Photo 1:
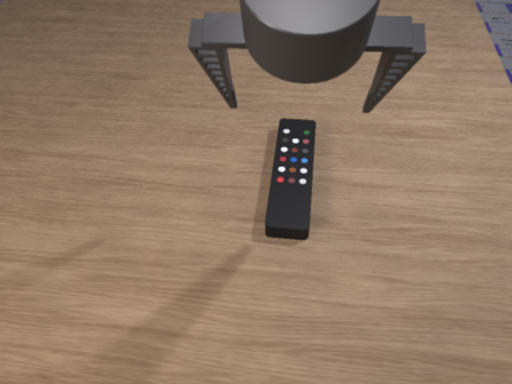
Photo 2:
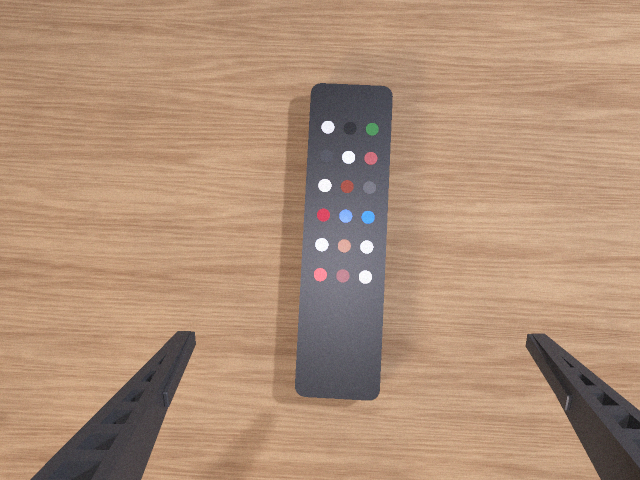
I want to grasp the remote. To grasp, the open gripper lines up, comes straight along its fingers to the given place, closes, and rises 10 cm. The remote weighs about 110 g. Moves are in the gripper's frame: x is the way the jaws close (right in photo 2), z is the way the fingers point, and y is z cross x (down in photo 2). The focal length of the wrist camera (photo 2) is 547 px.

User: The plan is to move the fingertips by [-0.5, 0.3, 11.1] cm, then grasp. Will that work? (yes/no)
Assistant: no
